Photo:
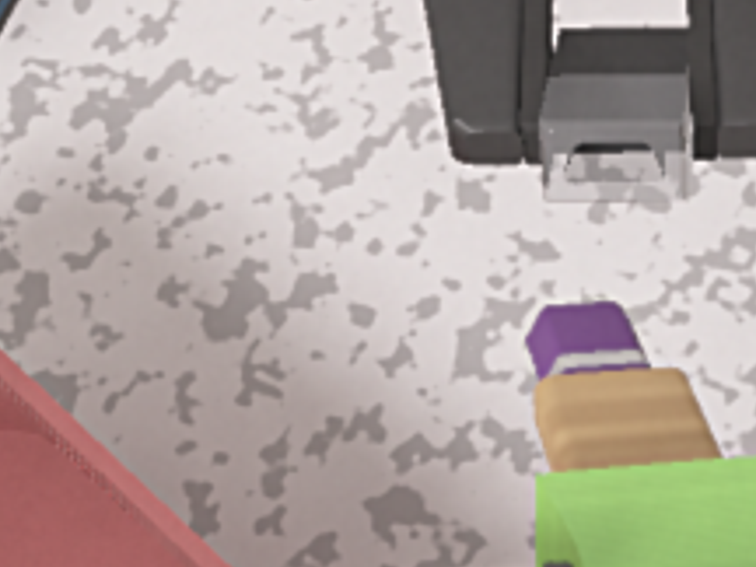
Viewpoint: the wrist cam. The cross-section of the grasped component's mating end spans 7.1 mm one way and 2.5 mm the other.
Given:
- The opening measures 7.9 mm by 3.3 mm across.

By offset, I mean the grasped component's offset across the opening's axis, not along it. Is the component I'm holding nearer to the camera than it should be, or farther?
It's nearer than it should be.
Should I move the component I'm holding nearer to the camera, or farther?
I should move it farther.
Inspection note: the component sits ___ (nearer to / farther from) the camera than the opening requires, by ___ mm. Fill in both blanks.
Nearer to, 3.7 mm
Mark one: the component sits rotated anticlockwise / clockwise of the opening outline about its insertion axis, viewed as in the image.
clockwise
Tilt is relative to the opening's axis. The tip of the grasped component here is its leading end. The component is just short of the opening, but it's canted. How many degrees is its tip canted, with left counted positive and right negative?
+14°
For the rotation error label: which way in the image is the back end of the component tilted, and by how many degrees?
Right, 14°
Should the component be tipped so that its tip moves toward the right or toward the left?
Its tip should move toward the right.
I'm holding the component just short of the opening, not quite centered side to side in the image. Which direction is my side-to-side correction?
Rightward.
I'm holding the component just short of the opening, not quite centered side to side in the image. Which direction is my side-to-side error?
Leftward.
